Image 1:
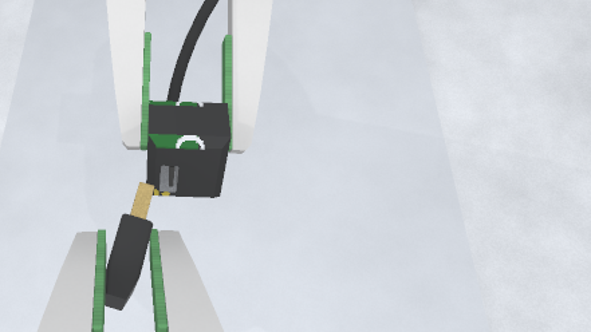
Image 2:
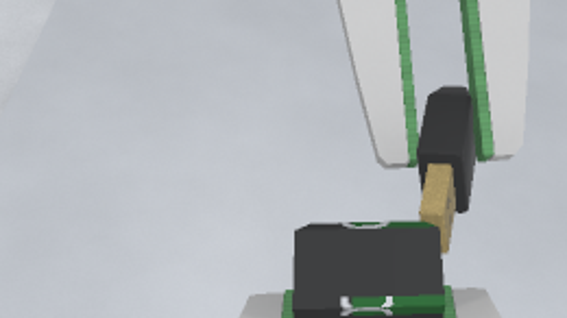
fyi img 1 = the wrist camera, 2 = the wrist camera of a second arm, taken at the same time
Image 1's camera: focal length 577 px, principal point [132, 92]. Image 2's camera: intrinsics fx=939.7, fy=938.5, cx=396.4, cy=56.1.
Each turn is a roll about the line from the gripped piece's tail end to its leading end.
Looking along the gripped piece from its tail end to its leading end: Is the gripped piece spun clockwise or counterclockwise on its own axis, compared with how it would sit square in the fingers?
Clockwise
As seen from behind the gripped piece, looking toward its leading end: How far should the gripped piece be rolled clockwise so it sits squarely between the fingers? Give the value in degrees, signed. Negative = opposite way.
-7
